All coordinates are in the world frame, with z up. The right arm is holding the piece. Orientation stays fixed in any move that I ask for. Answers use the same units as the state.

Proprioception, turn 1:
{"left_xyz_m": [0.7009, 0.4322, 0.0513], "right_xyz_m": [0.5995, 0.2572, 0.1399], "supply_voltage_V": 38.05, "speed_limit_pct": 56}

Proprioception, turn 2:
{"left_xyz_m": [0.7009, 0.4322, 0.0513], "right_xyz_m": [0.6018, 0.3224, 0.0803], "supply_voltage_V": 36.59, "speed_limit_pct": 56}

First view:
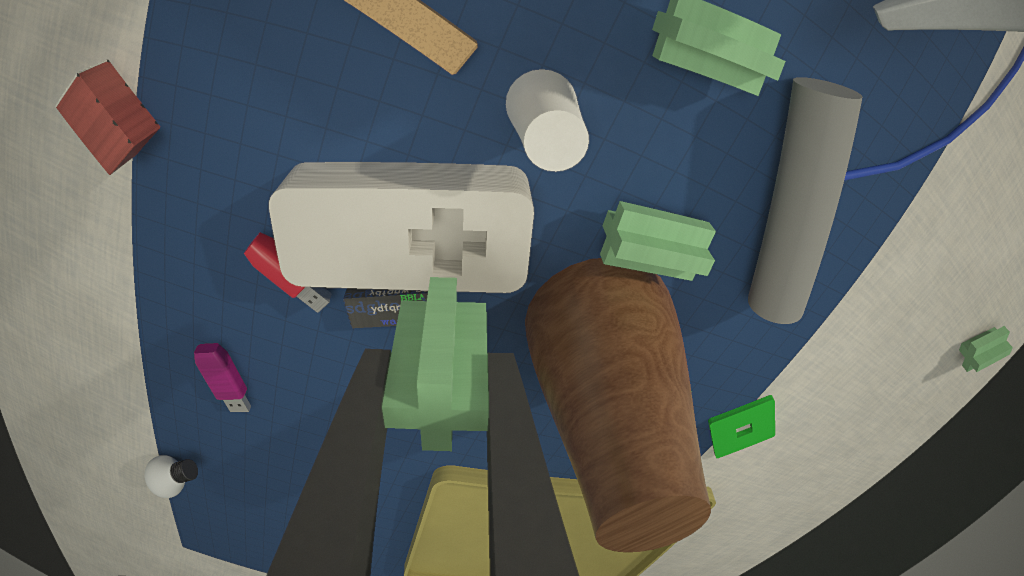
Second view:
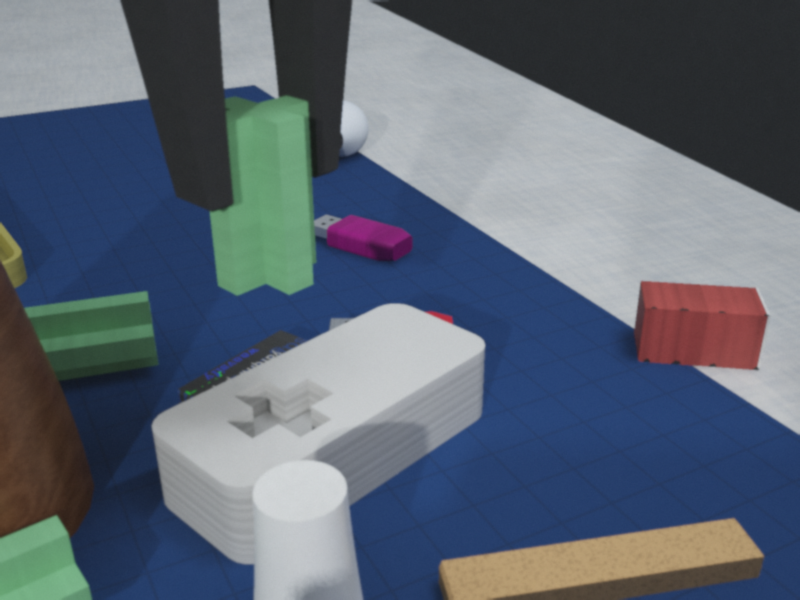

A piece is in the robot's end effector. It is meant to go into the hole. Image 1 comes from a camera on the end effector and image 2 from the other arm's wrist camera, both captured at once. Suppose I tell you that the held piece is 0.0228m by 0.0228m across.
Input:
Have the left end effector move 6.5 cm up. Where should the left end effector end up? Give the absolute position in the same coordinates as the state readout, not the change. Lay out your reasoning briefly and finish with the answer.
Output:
Now at [0.7009, 0.4322, 0.0513]
Move by [0.0000, 0.0000, 0.0650]
x: 0.7009 + 0.0000 = 0.7009
y: 0.4322 + 0.0000 = 0.4322
z: 0.0513 + 0.0650 = 0.1163
So: [0.7009, 0.4322, 0.1163]
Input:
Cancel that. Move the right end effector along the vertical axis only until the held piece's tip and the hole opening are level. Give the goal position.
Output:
[0.6018, 0.3224, 0.0433]
